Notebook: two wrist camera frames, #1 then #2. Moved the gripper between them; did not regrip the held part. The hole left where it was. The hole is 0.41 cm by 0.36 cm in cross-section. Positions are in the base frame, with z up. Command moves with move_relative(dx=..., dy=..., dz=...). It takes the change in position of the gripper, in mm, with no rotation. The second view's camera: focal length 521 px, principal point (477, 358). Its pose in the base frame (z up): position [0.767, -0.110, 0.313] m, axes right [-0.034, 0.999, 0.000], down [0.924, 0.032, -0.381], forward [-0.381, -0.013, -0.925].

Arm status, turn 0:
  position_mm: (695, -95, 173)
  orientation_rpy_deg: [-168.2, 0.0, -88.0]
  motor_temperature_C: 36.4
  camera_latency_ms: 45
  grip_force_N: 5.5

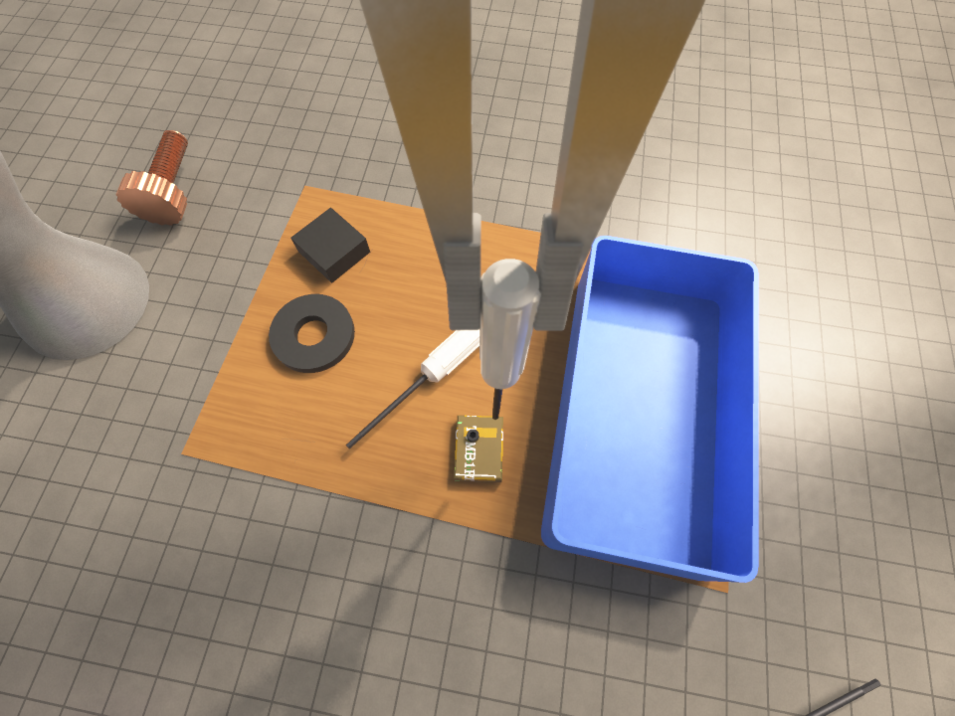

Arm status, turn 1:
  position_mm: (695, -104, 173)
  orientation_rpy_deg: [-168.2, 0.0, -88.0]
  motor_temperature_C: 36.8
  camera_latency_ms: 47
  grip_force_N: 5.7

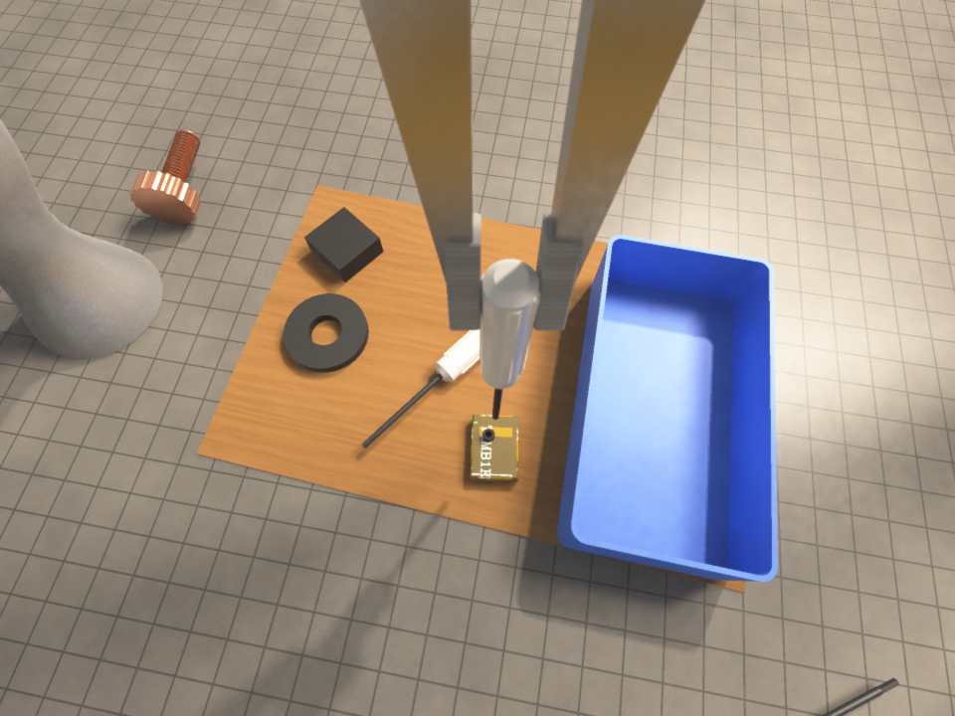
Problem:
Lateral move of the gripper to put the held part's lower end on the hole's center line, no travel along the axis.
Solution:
move_relative(dx=-1, dy=-2, dz=0)
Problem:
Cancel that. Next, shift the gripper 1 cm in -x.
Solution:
move_relative(dx=-10, dy=0, dz=0)
